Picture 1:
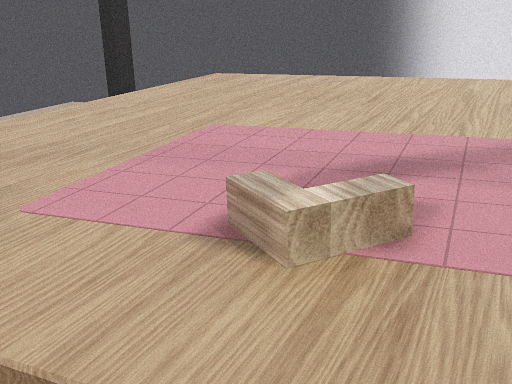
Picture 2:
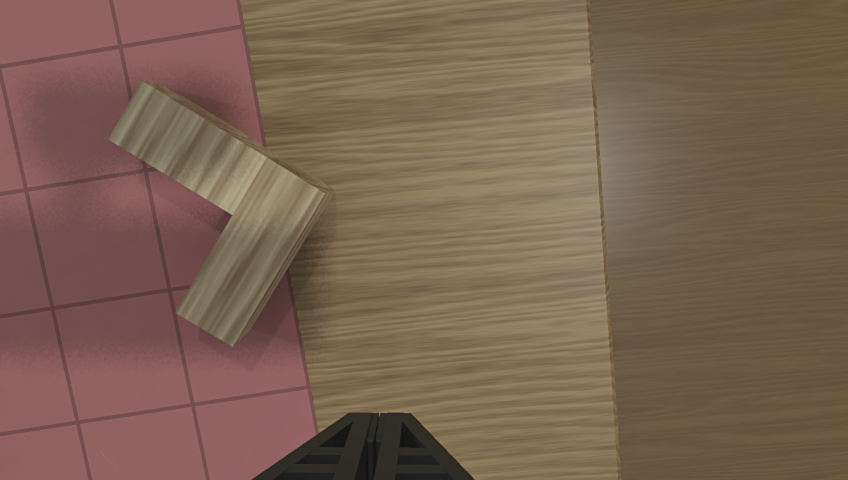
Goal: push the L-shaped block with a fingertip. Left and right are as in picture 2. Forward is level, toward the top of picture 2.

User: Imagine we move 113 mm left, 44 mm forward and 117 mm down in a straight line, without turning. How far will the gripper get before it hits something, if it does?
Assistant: All the way
